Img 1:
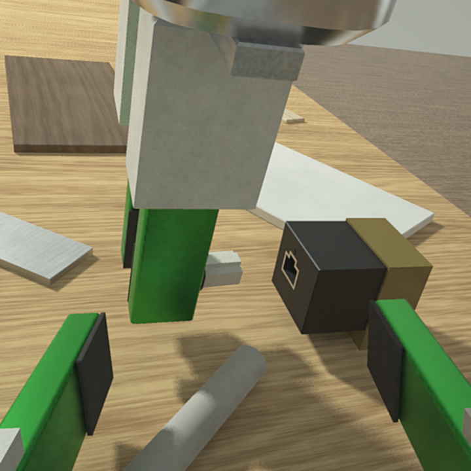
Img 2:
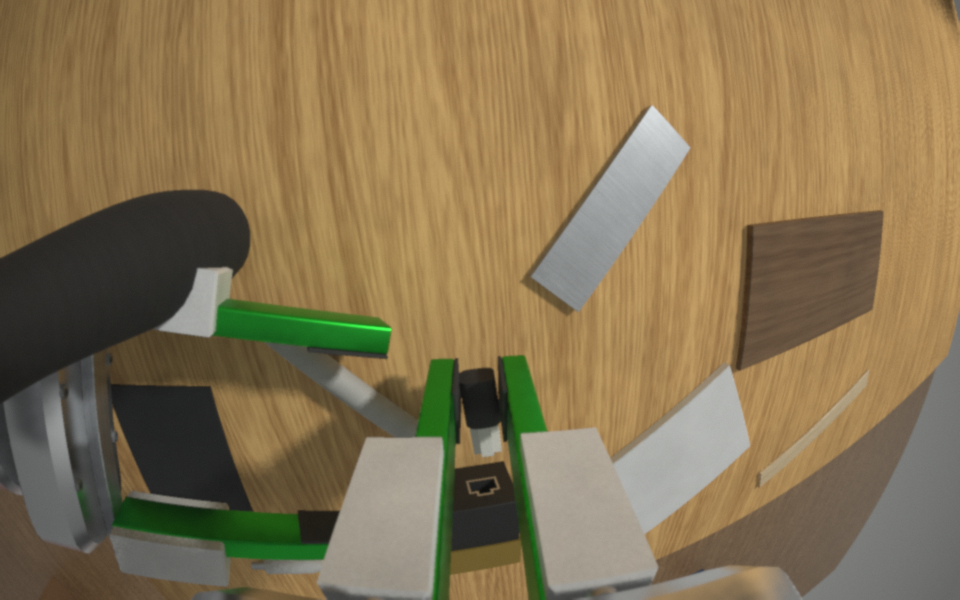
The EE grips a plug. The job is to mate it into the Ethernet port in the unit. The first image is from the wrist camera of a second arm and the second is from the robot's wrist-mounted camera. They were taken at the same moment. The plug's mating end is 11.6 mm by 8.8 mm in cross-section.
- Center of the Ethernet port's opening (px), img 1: (289, 269)
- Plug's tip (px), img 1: (236, 267)
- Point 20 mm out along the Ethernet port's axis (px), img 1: (241, 271)
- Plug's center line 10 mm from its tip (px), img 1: (211, 269)
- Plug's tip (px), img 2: (487, 448)
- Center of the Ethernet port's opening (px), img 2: (482, 485)
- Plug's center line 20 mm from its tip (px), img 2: (481, 410)
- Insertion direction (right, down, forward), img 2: [0.04, 0.95, 0.30]
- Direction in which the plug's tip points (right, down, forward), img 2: [0.13, 0.94, 0.32]
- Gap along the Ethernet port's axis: 21.1 mm
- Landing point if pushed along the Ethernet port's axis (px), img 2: (489, 484)
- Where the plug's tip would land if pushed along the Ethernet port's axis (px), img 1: (287, 265)

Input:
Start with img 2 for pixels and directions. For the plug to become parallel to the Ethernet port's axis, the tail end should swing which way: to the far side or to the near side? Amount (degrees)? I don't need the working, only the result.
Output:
1° to the far side

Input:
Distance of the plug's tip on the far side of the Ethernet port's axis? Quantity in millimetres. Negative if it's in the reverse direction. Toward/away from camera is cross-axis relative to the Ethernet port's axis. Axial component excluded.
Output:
0.6

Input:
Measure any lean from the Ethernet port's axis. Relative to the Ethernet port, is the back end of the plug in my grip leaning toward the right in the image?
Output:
No

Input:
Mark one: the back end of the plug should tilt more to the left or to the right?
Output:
right

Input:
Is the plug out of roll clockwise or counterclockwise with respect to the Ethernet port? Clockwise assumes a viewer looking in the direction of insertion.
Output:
Clockwise

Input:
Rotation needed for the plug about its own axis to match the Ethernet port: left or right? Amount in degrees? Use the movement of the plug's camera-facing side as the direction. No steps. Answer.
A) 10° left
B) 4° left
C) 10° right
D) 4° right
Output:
C

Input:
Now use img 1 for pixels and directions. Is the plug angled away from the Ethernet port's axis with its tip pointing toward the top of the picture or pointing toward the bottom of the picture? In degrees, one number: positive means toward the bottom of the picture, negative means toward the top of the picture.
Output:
-3

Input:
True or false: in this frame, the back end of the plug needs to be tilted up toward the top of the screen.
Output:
True

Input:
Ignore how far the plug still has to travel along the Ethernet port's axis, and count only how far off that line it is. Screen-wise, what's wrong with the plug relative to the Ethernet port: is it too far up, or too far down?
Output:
It's too far up on the screen.

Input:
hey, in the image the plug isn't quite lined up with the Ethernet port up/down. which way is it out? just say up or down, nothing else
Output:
up
